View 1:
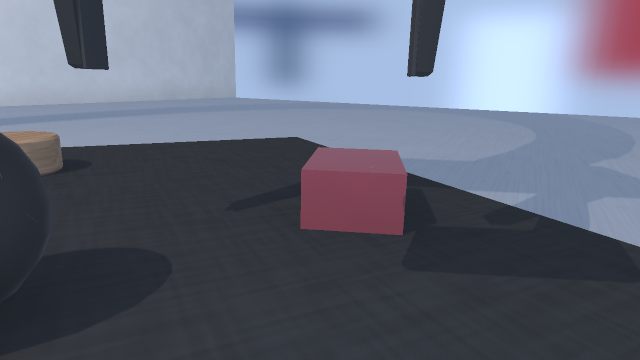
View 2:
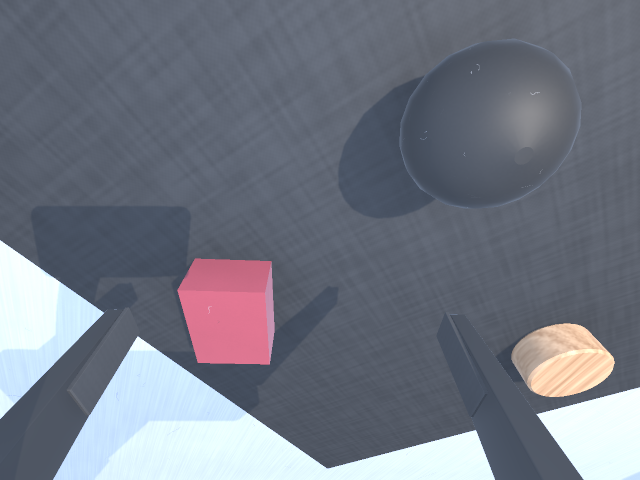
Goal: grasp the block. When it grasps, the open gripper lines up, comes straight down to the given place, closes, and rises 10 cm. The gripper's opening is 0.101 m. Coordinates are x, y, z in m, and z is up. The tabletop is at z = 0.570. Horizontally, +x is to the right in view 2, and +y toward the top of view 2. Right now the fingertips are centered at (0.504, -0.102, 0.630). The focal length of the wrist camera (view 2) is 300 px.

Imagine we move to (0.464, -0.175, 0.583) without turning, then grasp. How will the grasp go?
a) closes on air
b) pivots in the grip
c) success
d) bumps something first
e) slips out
c
